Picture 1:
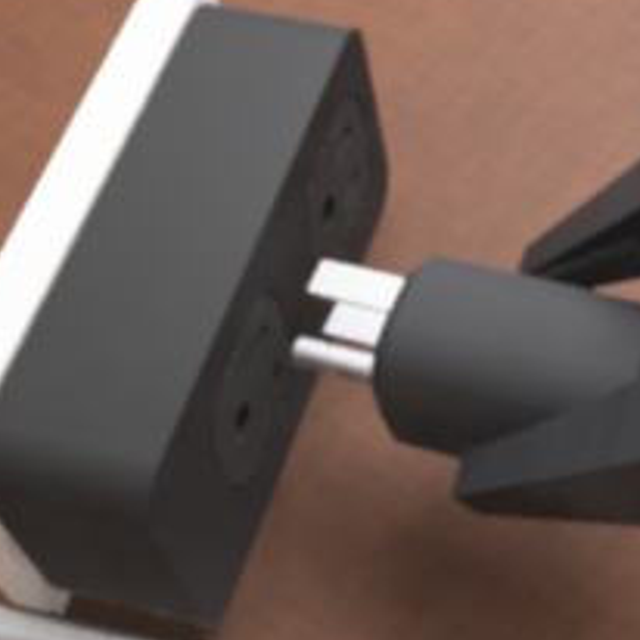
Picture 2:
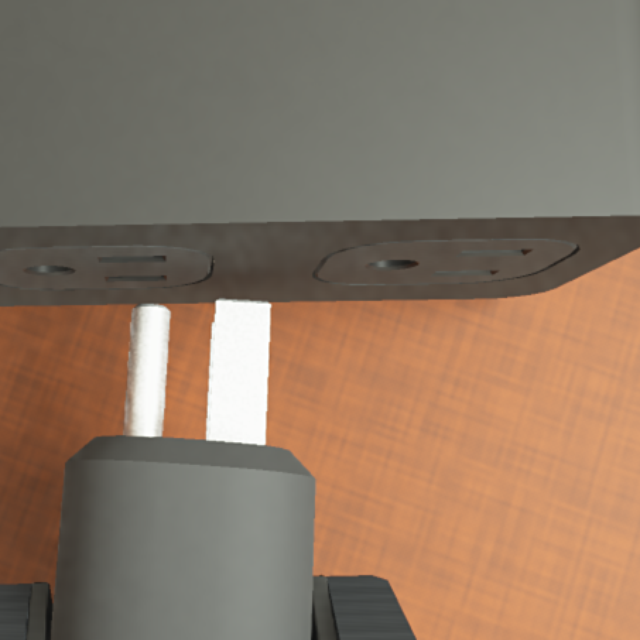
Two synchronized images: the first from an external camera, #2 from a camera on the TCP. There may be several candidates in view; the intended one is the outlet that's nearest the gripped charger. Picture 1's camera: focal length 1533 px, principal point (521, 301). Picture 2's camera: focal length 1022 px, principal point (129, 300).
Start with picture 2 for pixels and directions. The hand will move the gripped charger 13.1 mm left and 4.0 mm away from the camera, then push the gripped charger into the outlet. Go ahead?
No. Swing the gripped charger's rear end 4 degrees right and 3 degrees away from the camera, pivoting on its tip. Then make that move, and guide it straight in.
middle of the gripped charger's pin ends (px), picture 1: (310, 322)
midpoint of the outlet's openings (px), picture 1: (254, 391)
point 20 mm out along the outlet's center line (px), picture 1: (367, 416)
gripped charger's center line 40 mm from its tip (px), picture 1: (532, 377)
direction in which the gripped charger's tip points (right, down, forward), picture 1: [-0.94, -0.22, 0.27]
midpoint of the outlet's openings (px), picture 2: (94, 270)
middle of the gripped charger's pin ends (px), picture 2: (198, 309)
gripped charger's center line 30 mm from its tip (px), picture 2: (184, 557)
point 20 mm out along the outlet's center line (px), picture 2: (94, 425)
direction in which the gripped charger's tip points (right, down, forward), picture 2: [0.07, -0.97, 0.22]
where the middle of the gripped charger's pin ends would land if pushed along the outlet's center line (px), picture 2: (197, 262)
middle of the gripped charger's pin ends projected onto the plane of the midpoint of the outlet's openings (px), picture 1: (277, 315)
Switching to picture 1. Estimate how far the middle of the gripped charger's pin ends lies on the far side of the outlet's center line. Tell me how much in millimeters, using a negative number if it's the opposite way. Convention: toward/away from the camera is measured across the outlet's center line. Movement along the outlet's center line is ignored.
2.9
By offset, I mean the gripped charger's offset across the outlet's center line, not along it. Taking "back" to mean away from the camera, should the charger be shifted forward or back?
forward
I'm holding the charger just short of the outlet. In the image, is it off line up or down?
up
